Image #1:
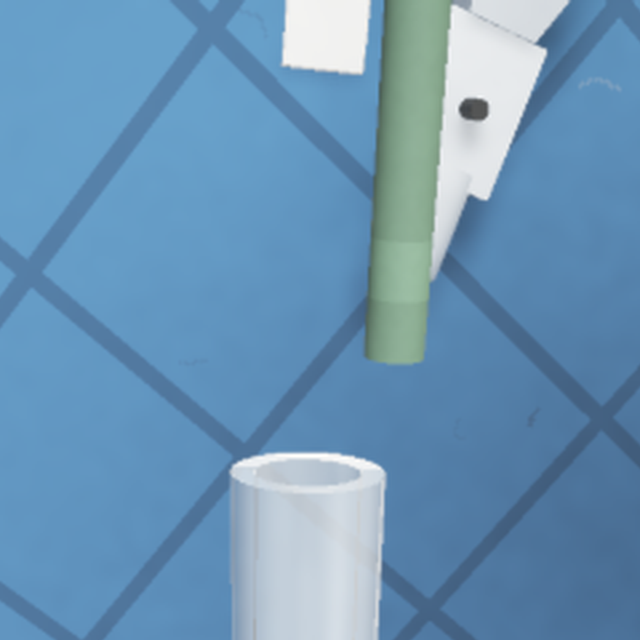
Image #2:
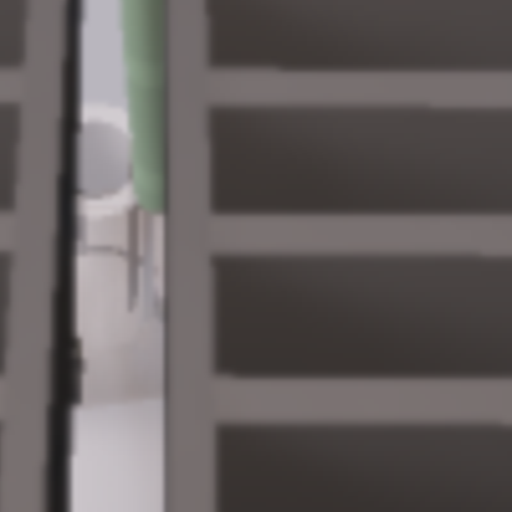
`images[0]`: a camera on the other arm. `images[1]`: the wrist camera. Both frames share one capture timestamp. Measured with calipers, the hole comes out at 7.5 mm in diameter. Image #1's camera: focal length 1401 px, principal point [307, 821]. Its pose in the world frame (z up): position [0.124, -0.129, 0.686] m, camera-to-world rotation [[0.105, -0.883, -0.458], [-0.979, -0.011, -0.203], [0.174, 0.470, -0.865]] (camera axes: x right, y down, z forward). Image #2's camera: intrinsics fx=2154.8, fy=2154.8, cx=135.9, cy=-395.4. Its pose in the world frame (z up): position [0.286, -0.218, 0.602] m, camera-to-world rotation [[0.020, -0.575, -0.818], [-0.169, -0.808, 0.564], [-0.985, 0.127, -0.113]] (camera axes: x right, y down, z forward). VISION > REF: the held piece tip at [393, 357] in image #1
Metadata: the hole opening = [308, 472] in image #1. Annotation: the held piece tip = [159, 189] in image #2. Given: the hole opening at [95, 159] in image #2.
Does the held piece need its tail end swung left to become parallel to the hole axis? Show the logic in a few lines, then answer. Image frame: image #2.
Tip at [159, 189]
20 mm back along its center line: [153, 81]
If it were straight, that would be at [161, 77]
The difference has a component of 7.9 px left
At about 12.85 px/mm, that's 7.9 / 12.85 = 0.6 mm
Its tail end leans asin(0.6 / 20) = 2° that way, so its tip points right
=> No

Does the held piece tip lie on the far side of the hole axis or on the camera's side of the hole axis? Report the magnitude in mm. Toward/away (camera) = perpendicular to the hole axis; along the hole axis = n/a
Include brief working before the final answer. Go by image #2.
Image #2: tip at [159, 189], hole at [95, 159]
Image #1: tip at [393, 357], hole at [308, 472]
Let g be the gap along the axis, d the offset away from image #2's camera, and s the offset to the right in image #2
s ≈ 5.6 mm
In image #2 it looks -2.7 mm out along the axis: 0.43 g + 0.9 d - 0.03 s = -2.7
In image #1 it looks 8.1 mm out along the axis: 0.97 g - 0.01 d + 0.25 s = 8.1
Solving: g = 6.8 mm, d = -6.1 mm
=> 6.1 mm to the camera's side
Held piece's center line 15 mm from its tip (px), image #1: [409, 121]
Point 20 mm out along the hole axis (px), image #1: [314, 155]
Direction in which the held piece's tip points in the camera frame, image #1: [-0.04, 0.86, 0.51]
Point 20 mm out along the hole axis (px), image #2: [91, 51]
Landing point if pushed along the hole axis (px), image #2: [158, 223]
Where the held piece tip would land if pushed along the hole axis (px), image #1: [389, 453]

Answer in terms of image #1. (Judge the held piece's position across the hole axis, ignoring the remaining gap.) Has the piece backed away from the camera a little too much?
Yes

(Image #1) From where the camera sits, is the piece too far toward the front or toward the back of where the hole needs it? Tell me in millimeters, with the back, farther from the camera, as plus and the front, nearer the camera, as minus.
+5.9 mm
